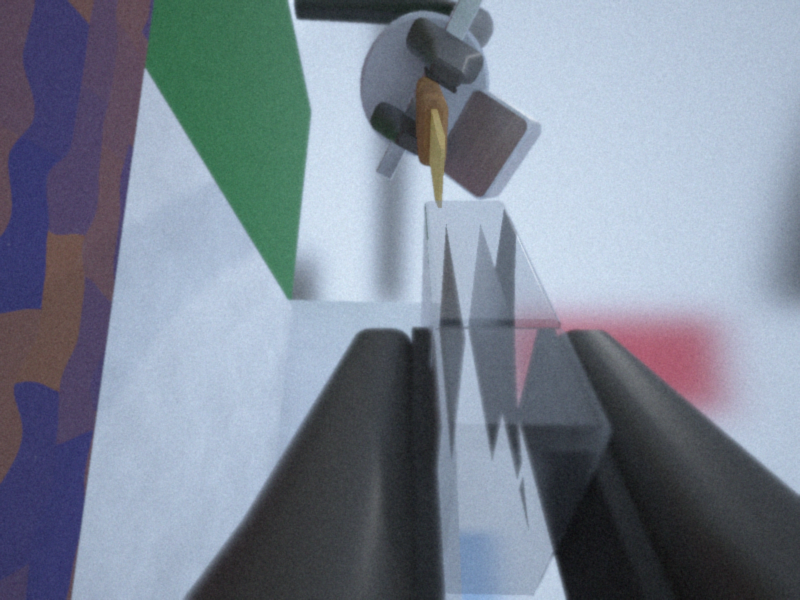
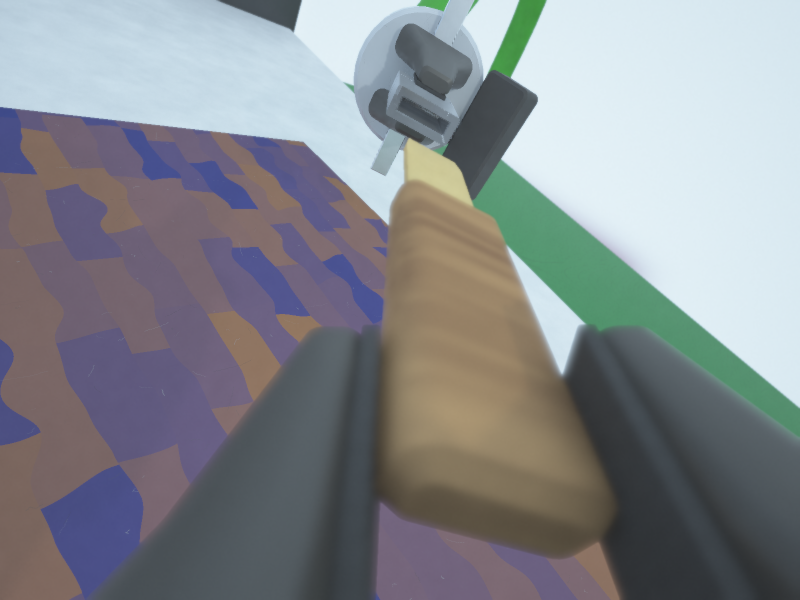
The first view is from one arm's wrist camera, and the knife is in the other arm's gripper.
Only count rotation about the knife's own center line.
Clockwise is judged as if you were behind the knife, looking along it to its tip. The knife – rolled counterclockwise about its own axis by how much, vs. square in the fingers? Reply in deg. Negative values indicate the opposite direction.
-28

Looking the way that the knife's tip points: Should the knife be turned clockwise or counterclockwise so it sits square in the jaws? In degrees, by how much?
counterclockwise, 28 degrees

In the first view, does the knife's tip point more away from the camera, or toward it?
toward

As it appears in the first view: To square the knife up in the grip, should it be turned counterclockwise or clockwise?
clockwise
